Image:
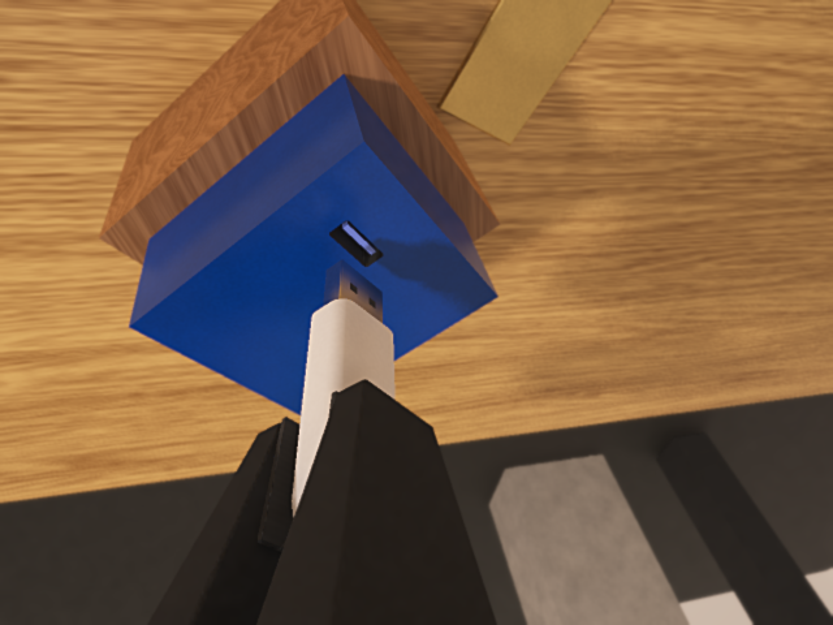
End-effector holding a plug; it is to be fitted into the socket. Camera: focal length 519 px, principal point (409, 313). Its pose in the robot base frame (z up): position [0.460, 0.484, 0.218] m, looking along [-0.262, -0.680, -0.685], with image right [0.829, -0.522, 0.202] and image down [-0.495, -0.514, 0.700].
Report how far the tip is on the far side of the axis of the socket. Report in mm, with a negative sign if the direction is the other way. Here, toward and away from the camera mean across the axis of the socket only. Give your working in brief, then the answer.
Tip at (355, 280), socket at (357, 244)
Gap along the axis ≈ 8.7 mm
Pushed straight in, it lands at (349, 253)
Its miss has a component of 7.5 px further from the camera
Scale that way ≈ 3.74 px/mm
Offset = 7.5 / 3.74 = 2.0 mm
=> 2.0
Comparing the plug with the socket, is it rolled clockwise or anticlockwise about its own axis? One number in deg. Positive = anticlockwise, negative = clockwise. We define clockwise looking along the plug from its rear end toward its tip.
4
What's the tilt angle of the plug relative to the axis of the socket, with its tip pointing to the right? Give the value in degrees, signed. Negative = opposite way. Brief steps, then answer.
Tip at (355, 280)
20 mm back along its center line: (352, 359)
If it were straight, that would be at (370, 356)
The difference has a component of 18.1 px to the left
At about 5.74 px/mm, that's 18.1 / 5.74 = 3.2 mm
Its rear end leans asin(3.2 / 20) = 9° that way, so its tip points to the right
=> 9
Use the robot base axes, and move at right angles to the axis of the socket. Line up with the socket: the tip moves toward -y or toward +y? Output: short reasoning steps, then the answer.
Move to the right ≈ 1.9 mm, along [0.89, -0.46, 0.00]
Move further from the camera ≈ -2.0 mm, along [-0.46, -0.89, 0.00]
y: 1.9 × -0.46 + -2.0 × -0.89 = 0.9 mm
=> +y
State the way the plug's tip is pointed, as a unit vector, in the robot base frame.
[0.15, -0.06, -0.99]
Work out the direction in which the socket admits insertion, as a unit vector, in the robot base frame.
[0.00, 0.00, -1.00]
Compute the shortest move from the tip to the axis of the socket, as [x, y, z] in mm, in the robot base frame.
[2.6, 0.9, 0.0]
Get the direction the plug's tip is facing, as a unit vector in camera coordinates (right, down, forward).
[-0.05, -0.73, 0.68]
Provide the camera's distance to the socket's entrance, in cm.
11.1 cm
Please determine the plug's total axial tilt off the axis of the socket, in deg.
9
